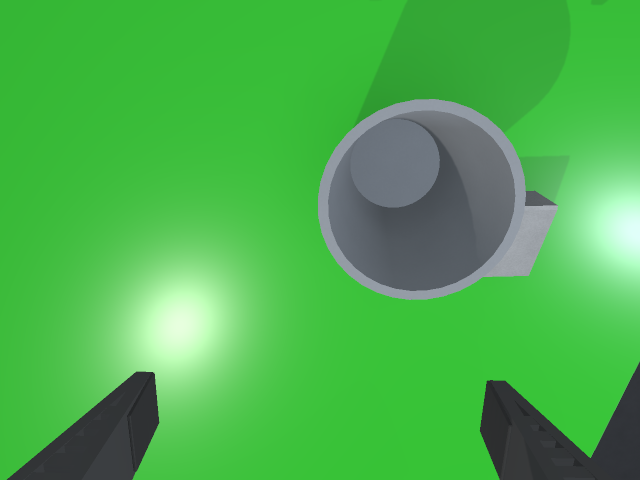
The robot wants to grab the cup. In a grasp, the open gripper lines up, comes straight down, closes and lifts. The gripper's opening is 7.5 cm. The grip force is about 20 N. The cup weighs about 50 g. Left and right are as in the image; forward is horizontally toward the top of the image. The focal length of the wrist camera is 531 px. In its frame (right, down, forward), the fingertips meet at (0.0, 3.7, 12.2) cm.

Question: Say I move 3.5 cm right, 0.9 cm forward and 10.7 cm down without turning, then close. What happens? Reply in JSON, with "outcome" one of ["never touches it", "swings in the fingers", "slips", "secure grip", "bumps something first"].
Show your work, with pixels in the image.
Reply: Open fingertips: (316, 224) and (497, 228)
Their height above the table: 4.1 cm
Way in: clear.
The fingers overlap it by 3.7 cm from their tips.
Width at the pads: 6.4 cm
Once gripped, the pads press on it about 5° from head-on.
Weight: about 50 g
Center of mass: (404, 179), 2.0 cm horizontally from the middle of where it's gripped
The pads can hold that.
Answer: {"outcome": "secure grip"}
